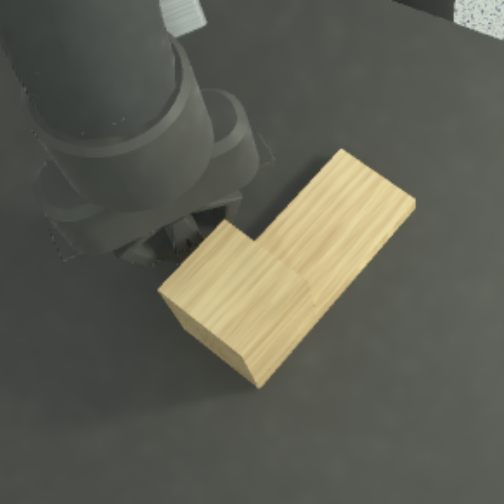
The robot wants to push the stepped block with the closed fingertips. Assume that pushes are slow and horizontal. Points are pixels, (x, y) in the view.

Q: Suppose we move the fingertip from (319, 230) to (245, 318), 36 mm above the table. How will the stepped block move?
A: It slides, and turns clockwise by about 25° (seen from above).
